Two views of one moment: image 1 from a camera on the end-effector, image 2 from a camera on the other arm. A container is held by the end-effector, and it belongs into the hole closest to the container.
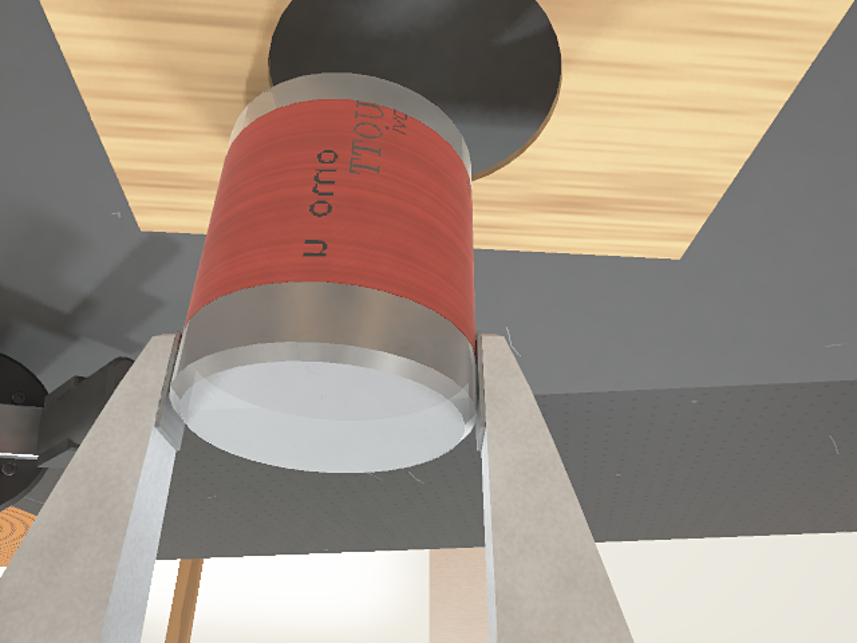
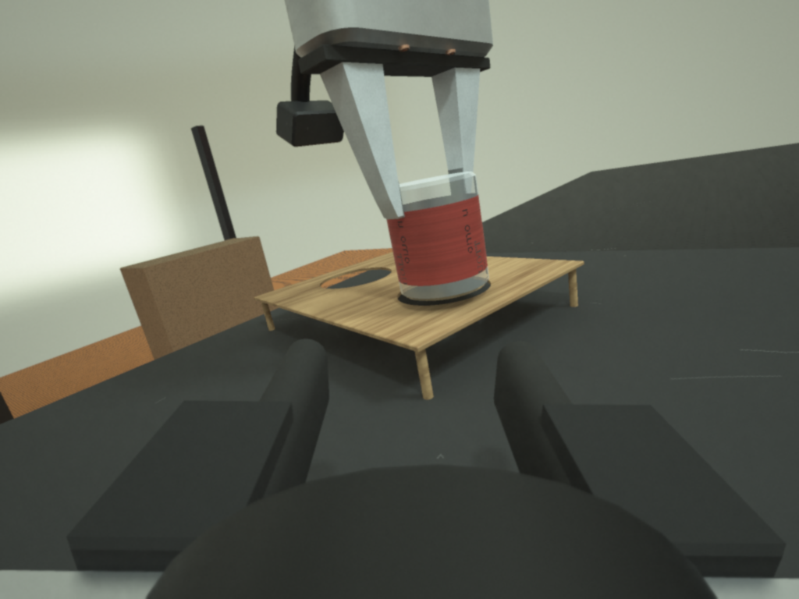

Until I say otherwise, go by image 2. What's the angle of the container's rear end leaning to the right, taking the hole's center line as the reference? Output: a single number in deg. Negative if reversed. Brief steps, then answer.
Leading end at (444, 286)
50 mm back along its center line: (430, 200)
If it were straight, that would be at (431, 200)
The difference has a component of 1.1 px to the left
At about 1.82 px/mm, that's 1.1 / 1.82 = 0.6 mm
Its rear end leans asin(0.6 / 50) = 1° that way, so its leading end points to the right
=> -1
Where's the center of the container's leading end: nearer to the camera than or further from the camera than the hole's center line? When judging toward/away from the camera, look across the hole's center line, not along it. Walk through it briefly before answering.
Image 2: leading end at (444, 286), hole at (443, 289)
Image 1: leading end at (352, 165), hole at (415, 90)
Let g be the gap along the axis, d the offset away from image 2's camera, and s the offset to the right in image 2
s ≈ 1.2 mm
In image 2 it looks 1.5 mm out along the axis: 0.96 g + 0.28 d = 1.5
In image 1 it looks -13.6 mm across the axis (right is positive): 0.73 d + 0.69 s = -13.6
Solving: g = 7.3 mm, d = -19.8 mm
=> Nearer
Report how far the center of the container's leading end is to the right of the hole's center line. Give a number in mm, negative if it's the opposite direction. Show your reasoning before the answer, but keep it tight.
Leading end at (444, 286), hole at (443, 289)
Gap along the axis ≈ 7.4 mm
Pushed straight in, it lands at (446, 298)
Its miss has a component of 1.9 px to the right
Scale that way ≈ 1.64 px/mm
Offset = 1.9 / 1.64 = 1.2 mm
=> +1.2
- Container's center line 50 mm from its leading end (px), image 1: (331, 368)
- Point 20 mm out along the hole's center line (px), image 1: (414, 161)
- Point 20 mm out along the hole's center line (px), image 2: (438, 258)
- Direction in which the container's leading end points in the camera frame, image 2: [0.19, 0.94, 0.30]
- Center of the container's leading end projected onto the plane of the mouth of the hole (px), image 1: (354, 141)
